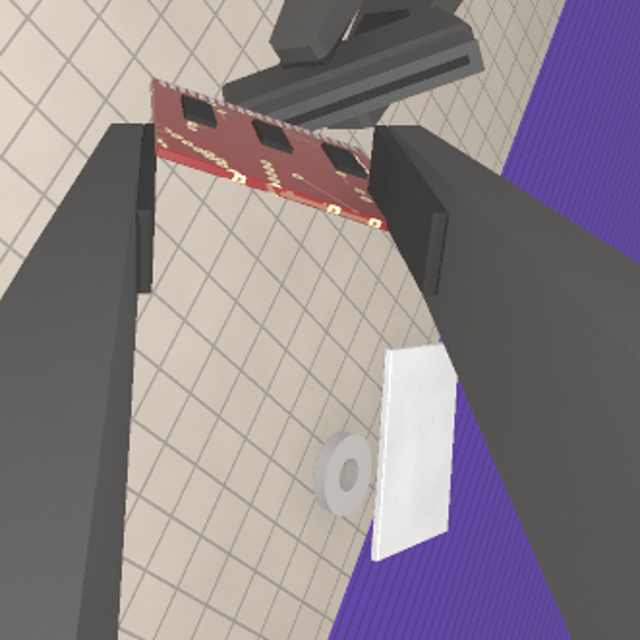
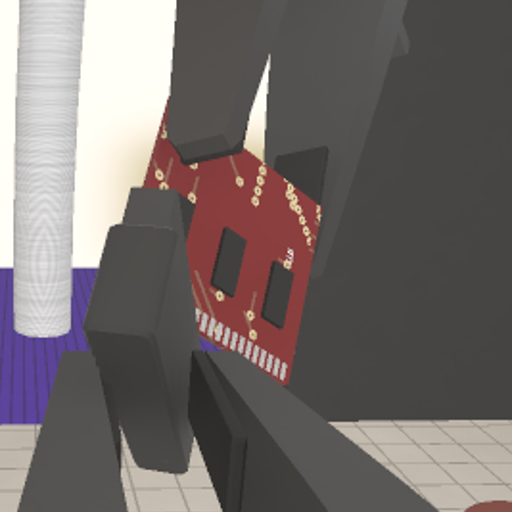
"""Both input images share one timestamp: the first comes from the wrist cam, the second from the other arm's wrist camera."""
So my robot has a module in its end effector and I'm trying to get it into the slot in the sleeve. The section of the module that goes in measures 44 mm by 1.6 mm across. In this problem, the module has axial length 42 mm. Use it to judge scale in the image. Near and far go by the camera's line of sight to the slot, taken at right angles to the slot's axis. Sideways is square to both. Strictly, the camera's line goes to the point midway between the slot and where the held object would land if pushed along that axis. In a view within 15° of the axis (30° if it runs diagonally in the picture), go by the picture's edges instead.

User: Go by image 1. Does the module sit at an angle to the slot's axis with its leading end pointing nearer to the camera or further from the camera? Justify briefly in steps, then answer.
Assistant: Leading end at (256, 116)
30 mm back along its center line: (282, 168)
If it were straight, that would be at (274, 179)
The difference has a component of 6.5 px nearer to the camera
At about 5.58 px/mm, that's 6.5 / 5.58 = 1.2 mm
Its back end leans asin(1.2 / 30) = 2° that way, so its leading end points further from the camera
Final answer: Further
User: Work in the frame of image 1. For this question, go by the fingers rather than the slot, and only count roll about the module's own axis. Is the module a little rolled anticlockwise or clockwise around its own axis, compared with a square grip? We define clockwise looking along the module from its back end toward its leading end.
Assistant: Clockwise
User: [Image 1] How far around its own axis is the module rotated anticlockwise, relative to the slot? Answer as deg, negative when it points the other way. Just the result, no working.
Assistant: -41
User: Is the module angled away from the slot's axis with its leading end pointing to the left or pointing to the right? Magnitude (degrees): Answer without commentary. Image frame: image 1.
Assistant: Left, 4°
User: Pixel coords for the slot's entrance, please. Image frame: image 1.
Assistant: (358, 98)
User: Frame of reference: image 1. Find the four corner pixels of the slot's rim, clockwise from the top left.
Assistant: (250, 132), (468, 54), (470, 63), (254, 140)
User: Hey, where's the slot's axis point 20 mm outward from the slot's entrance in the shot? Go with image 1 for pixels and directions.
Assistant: (383, 135)
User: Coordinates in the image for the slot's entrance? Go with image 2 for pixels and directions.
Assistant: (171, 283)
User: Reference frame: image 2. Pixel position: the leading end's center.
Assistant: (206, 338)
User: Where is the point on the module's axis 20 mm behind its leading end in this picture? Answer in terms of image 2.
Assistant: (227, 247)
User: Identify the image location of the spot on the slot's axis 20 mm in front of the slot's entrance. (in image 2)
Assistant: (192, 188)
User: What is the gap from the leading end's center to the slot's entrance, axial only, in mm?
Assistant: 1.3 mm
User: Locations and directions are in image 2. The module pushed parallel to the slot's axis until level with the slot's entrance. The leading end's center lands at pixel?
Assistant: (204, 344)
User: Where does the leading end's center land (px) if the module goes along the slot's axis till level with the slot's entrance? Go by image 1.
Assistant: (255, 114)
